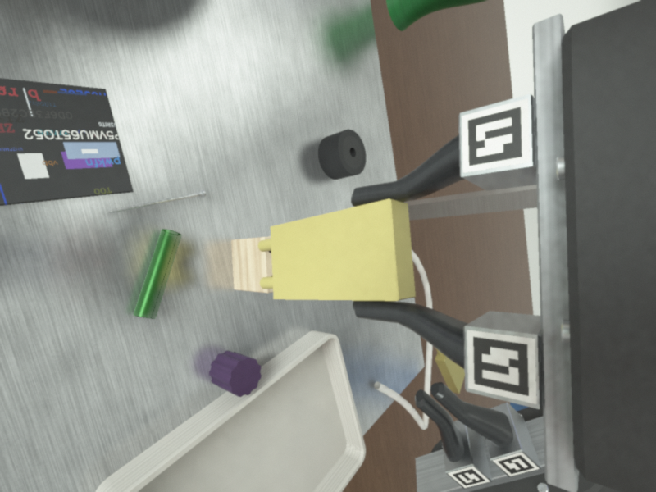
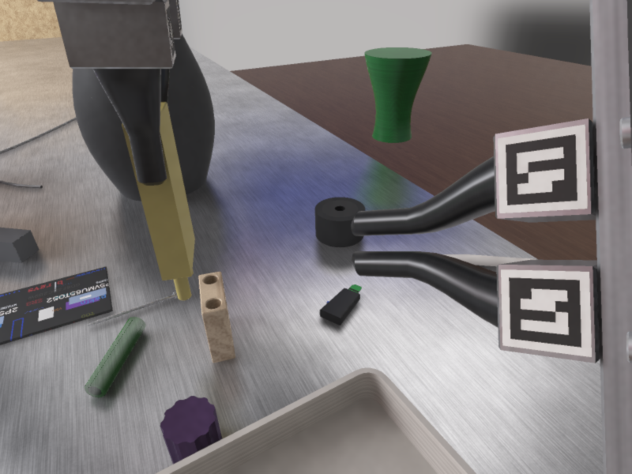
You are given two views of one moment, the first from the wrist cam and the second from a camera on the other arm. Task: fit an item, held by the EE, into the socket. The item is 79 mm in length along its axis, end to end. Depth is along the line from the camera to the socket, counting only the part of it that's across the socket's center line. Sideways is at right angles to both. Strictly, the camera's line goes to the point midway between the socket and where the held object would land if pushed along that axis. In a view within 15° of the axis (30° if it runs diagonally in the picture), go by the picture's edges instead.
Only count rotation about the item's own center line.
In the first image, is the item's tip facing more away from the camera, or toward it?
Away
